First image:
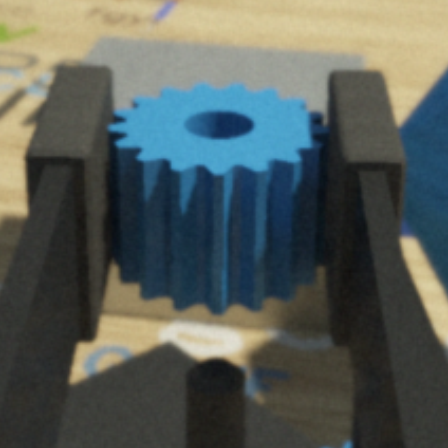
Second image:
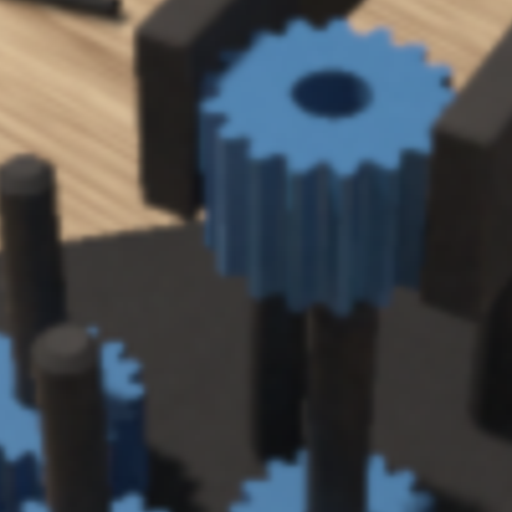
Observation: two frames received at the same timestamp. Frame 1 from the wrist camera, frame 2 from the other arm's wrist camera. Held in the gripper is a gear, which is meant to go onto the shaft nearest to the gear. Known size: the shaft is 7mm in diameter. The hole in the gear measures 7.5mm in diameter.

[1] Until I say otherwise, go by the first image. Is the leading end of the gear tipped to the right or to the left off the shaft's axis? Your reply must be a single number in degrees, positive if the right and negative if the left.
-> 0
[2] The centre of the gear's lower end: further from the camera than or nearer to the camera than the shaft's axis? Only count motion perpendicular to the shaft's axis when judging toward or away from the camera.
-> further
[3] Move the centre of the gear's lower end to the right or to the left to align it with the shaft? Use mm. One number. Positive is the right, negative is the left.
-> -0.1
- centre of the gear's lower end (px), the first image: (218, 258)
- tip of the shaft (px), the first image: (216, 367)
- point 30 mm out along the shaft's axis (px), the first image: (217, 124)
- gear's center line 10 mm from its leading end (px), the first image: (218, 178)
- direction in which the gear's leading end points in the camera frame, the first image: [-0.02, 0.90, 0.43]
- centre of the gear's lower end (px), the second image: (328, 231)
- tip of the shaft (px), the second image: (344, 298)
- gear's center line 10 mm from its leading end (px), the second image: (330, 149)
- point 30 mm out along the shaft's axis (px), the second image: (353, 55)
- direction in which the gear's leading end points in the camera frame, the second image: [0.03, 0.60, 0.80]
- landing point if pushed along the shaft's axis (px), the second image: (325, 322)
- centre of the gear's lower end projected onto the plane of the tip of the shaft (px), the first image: (217, 346)
